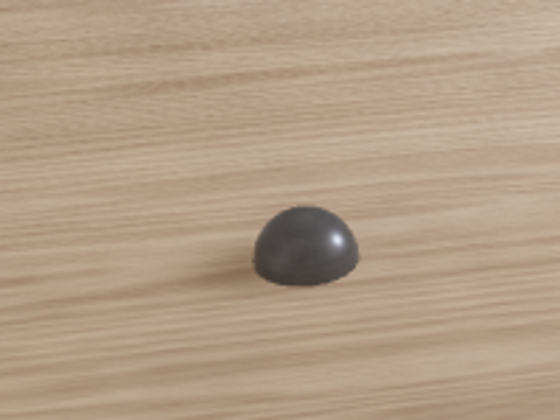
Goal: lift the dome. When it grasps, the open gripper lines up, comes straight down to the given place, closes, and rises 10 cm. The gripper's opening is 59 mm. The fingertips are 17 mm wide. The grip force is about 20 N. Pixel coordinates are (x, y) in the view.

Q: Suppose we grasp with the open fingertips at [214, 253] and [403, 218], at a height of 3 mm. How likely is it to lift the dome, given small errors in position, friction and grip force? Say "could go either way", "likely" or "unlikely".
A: likely
